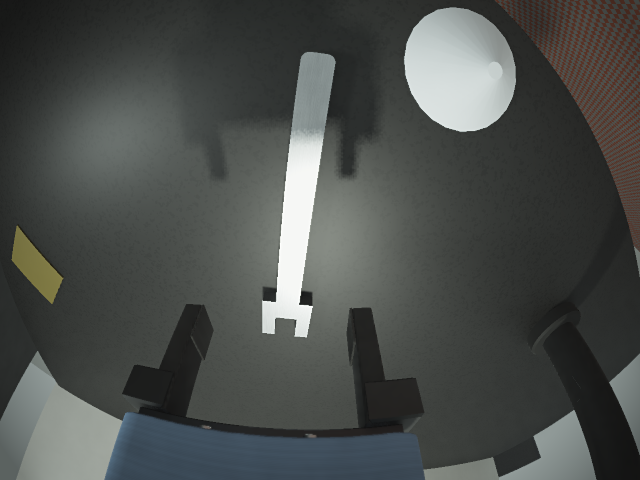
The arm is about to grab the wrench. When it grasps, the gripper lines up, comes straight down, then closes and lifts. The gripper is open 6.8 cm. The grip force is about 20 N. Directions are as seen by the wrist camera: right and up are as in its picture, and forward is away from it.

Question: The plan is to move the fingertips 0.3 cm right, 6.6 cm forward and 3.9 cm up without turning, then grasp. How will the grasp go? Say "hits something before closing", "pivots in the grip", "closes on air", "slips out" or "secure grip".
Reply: secure grip
